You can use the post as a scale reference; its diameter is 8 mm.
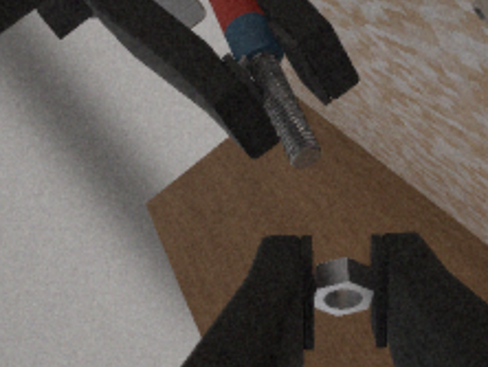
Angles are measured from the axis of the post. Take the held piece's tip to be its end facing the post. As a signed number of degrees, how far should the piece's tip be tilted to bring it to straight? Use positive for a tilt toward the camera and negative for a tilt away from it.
+13°
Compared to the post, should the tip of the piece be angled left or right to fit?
Left.
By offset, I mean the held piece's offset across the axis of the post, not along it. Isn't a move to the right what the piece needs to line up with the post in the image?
Yes
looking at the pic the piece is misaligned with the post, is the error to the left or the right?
to the left
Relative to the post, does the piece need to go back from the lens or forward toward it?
Forward toward the lens, 11.3 mm.
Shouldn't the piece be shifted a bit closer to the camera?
Yes
